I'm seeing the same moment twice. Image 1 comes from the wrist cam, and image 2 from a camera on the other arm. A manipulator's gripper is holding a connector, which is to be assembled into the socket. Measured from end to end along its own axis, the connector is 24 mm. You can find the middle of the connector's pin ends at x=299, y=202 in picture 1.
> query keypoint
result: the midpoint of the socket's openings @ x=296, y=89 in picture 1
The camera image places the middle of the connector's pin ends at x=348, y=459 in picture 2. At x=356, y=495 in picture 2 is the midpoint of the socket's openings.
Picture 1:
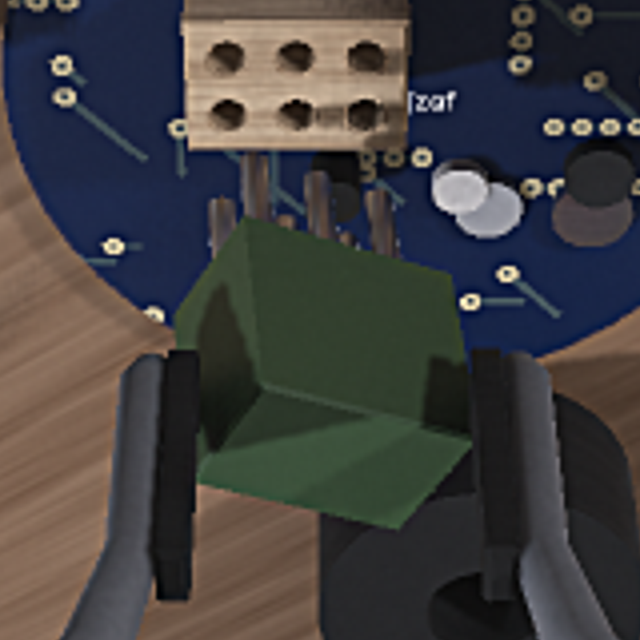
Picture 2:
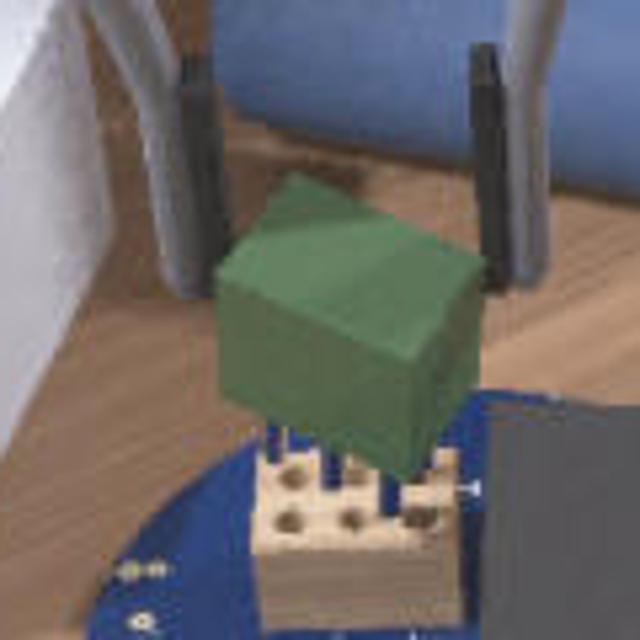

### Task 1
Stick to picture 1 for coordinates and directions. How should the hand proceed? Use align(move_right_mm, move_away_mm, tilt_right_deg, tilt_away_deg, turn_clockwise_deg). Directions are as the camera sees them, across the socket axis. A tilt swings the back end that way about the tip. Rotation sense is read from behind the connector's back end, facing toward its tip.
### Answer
align(-0.3, -4.4, -6, -10, -27)
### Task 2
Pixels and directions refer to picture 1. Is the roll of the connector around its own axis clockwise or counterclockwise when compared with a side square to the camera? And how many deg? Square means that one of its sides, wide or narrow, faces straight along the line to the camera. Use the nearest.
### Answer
Clockwise, 33 deg
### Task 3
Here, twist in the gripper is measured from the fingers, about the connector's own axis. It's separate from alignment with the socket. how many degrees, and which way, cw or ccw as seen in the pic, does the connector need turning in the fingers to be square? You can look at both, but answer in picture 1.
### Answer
28° ccw
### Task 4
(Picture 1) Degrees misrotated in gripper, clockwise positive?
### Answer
+28°
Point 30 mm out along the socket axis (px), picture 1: x=294, y=349
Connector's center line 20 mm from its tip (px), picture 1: x=328, y=417
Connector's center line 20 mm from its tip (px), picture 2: x=351, y=297
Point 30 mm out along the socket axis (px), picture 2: x=324, y=205
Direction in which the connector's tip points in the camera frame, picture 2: [-0.04, 0.57, 0.82]
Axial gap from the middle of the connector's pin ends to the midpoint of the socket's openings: 8.2 mm
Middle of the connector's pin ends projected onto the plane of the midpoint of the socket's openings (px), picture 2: x=356, y=533
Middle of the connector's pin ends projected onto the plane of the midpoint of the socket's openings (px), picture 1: x=300, y=137
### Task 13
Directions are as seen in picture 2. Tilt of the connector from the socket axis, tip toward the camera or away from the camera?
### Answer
Away
